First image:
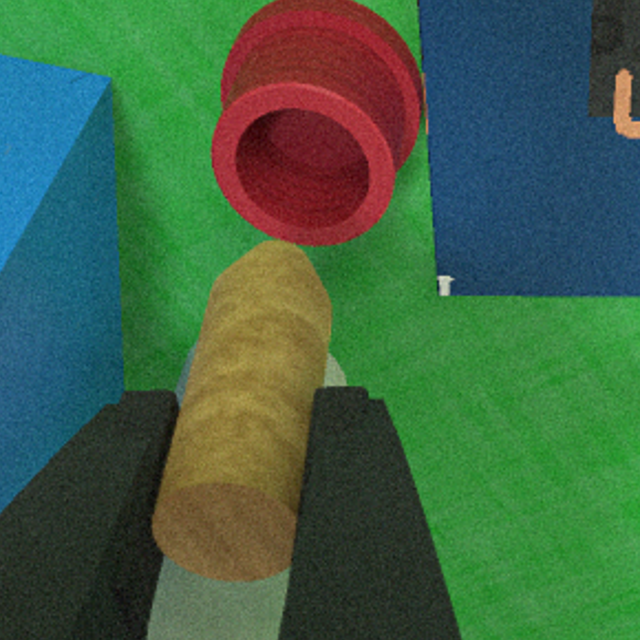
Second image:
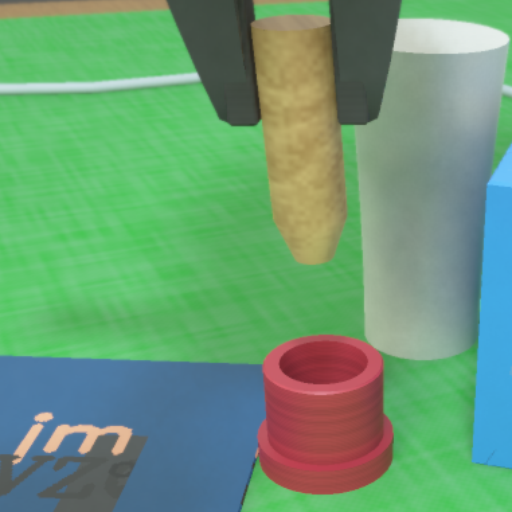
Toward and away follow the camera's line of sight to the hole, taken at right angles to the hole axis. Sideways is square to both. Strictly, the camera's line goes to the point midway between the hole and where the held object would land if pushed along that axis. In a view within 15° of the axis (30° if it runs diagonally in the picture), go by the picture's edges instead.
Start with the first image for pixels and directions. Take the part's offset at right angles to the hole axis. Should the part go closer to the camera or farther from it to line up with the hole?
Farther

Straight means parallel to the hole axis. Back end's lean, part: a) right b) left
a

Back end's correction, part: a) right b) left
b

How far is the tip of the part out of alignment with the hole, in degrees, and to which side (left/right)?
3 degrees, left
